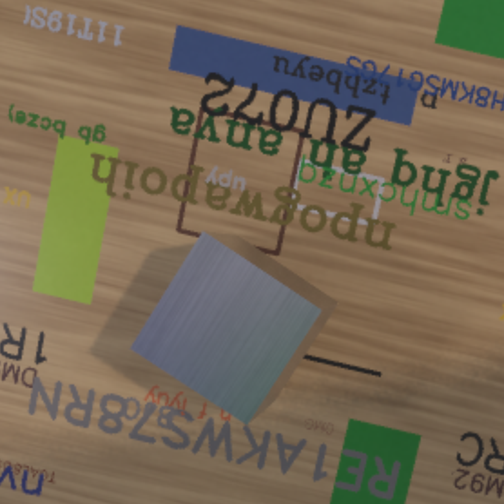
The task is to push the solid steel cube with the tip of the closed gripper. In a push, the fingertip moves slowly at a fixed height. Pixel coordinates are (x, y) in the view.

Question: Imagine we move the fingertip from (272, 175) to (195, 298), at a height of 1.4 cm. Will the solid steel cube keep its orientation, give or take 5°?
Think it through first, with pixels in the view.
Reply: In the view, it goes mostly down.
The center of mass is at (242, 323). Projected to the push's height, it's at (247, 322).
The push's line passes left of the center of mass.
Pushing down, left of the center of mass, turns it counterclockwise.
Answer: No
